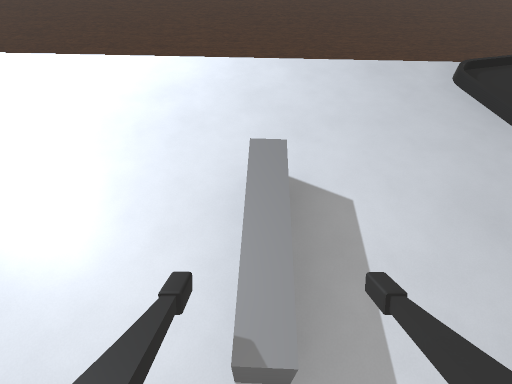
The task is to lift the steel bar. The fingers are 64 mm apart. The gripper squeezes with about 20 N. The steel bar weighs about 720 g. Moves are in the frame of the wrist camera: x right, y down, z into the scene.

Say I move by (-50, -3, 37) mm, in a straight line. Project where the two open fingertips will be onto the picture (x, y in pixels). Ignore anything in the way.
(107, 252) and (236, 252)

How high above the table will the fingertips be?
18 mm

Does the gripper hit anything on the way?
Yes.

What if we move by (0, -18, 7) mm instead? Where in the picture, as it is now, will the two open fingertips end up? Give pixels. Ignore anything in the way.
(196, 231) and (358, 232)

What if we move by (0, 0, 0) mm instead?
(192, 281) and (364, 281)
